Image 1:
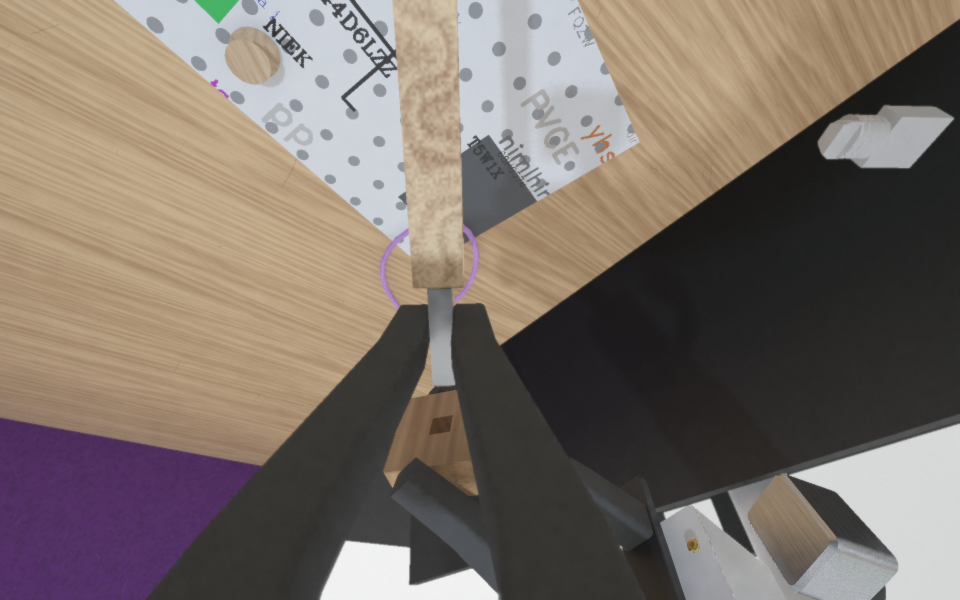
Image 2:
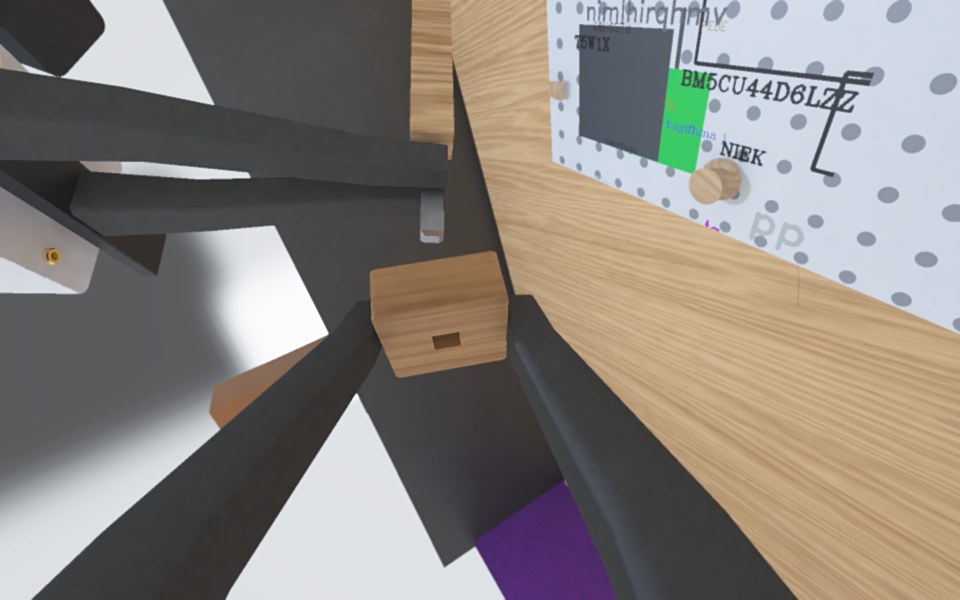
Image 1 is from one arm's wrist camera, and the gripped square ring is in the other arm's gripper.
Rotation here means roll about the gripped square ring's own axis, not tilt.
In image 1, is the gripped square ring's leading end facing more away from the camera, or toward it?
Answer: toward
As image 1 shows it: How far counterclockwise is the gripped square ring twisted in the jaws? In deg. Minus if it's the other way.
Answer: -1
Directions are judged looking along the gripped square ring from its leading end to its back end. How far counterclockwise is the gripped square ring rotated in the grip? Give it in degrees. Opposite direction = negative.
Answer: -1
